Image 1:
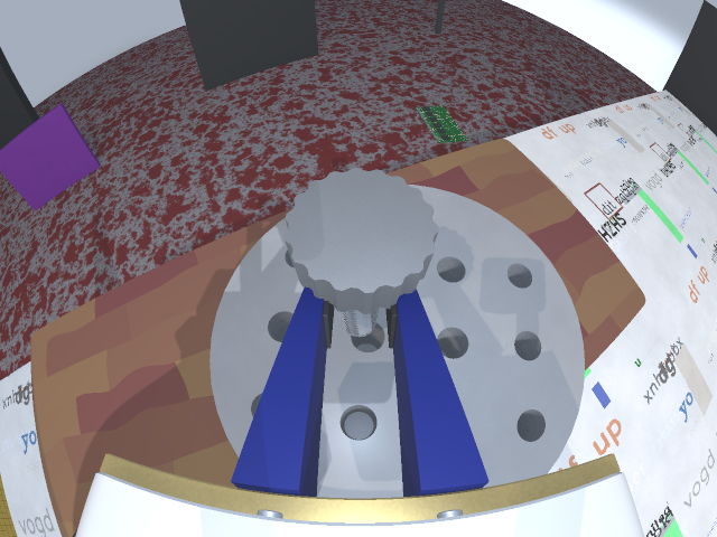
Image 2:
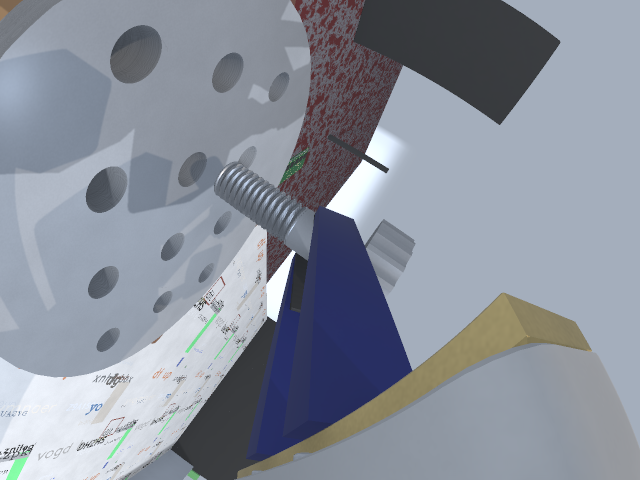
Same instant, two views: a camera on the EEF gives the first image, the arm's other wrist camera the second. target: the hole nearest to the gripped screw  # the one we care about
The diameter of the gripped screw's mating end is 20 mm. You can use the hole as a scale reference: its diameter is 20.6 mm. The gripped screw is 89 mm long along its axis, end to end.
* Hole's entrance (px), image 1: [367, 336]
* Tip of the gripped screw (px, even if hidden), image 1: [358, 320]
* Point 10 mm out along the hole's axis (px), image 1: [368, 331]
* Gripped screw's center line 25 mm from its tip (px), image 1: [358, 302]
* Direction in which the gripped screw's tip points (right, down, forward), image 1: [-0.02, 0.50, 0.86]
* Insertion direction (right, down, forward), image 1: [0.00, 0.52, 0.86]
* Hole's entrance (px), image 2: [192, 169]
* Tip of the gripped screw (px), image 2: [227, 178]
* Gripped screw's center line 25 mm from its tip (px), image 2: [266, 205]
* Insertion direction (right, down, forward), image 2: [-0.83, -0.54, 0.12]
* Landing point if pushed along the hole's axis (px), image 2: [198, 159]
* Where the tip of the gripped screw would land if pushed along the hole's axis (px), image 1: [358, 332]
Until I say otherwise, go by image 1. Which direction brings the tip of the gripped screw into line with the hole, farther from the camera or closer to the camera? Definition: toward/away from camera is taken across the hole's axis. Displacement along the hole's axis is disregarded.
Closer
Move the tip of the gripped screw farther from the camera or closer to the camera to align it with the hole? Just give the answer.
Closer
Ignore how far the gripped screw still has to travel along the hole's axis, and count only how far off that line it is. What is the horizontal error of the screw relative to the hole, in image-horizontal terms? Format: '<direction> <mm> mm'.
left 5.8 mm
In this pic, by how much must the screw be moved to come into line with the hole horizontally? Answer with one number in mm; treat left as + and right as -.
-5.8 mm
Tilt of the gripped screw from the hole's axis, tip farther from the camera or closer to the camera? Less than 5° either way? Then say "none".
none
